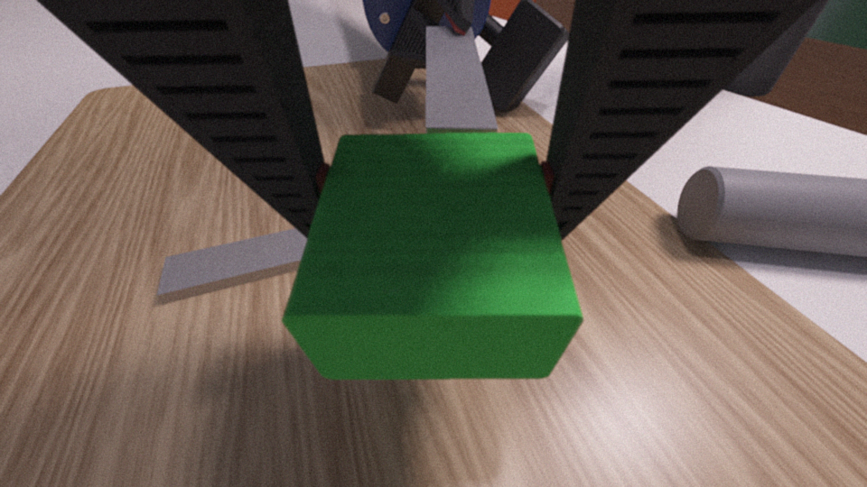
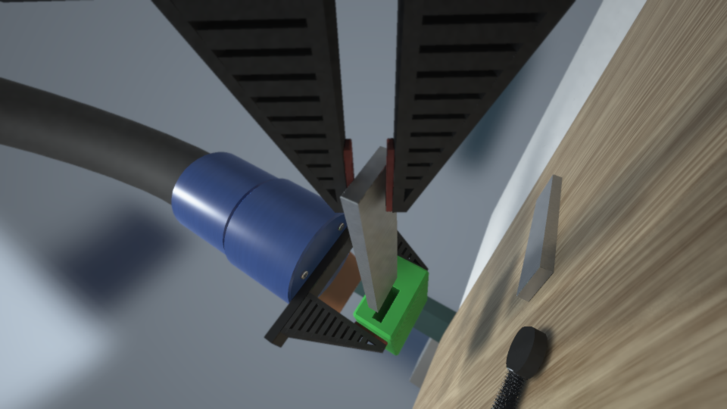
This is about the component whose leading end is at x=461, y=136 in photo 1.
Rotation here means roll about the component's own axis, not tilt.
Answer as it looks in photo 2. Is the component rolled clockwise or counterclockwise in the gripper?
Clockwise
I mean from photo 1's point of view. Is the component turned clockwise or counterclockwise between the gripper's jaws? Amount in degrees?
Counterclockwise, 29.7°
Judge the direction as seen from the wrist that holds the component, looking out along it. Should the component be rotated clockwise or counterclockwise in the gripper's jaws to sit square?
Counterclockwise
